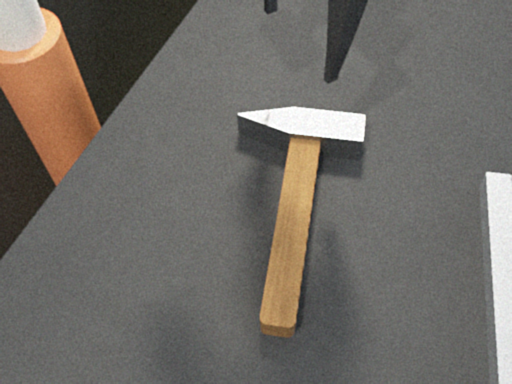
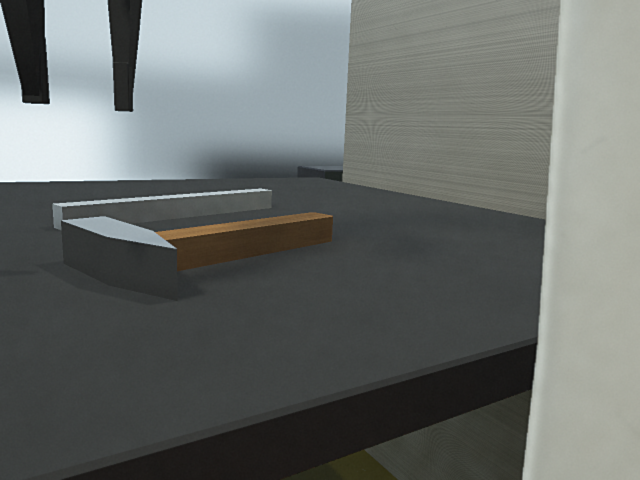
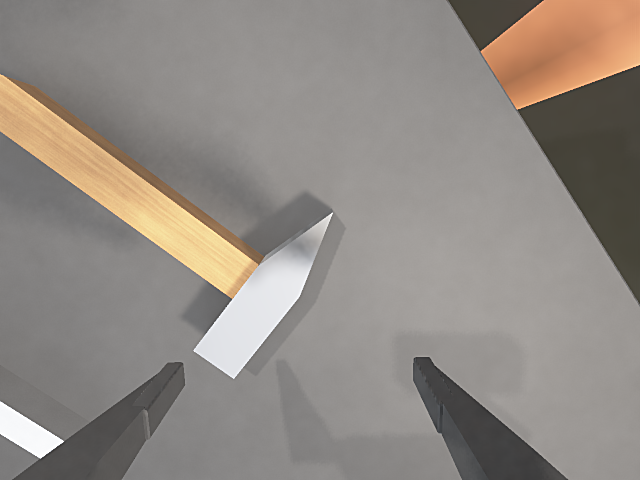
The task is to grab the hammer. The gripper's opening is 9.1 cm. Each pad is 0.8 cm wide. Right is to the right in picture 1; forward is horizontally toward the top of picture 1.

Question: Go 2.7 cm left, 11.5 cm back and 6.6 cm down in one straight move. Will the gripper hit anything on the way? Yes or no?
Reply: No
